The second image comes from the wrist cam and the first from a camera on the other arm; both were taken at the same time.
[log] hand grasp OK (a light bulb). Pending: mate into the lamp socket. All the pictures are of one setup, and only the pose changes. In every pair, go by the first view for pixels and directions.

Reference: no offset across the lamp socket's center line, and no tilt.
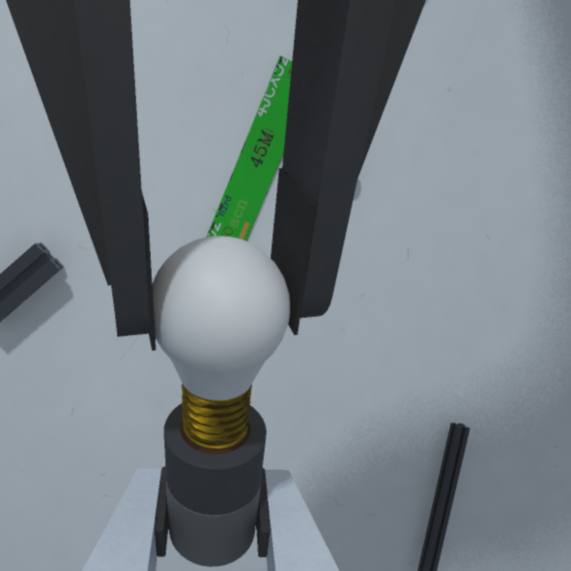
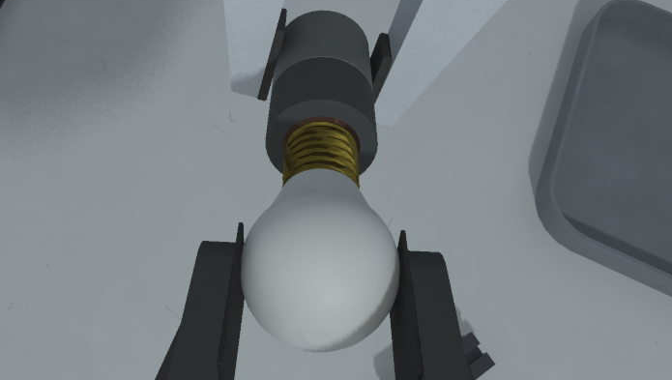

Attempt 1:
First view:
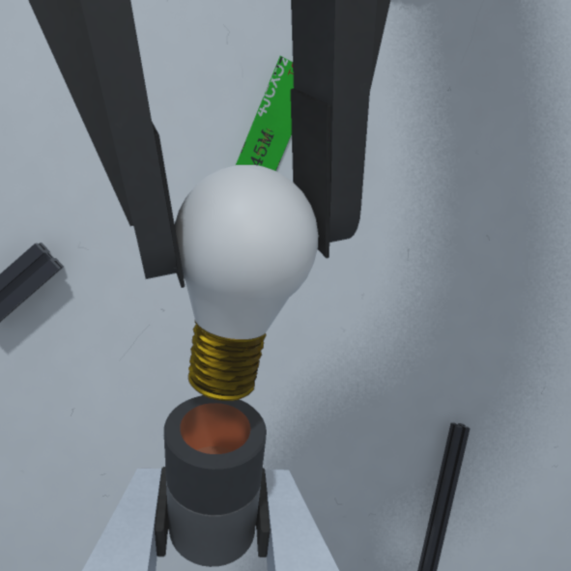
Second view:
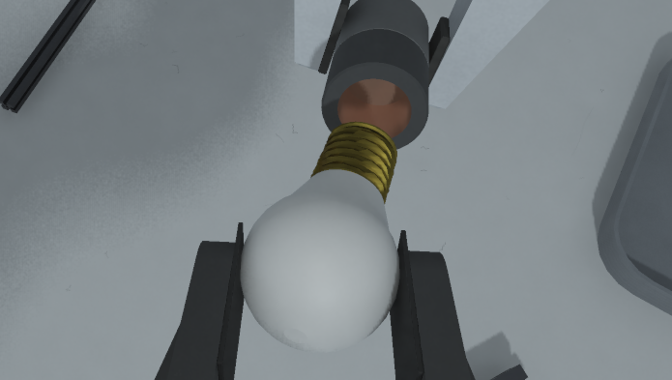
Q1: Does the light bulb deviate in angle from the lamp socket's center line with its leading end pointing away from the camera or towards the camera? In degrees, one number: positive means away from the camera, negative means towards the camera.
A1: -6.9
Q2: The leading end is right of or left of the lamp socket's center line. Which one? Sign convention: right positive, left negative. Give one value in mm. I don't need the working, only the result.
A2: 0.7
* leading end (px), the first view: (221, 382)
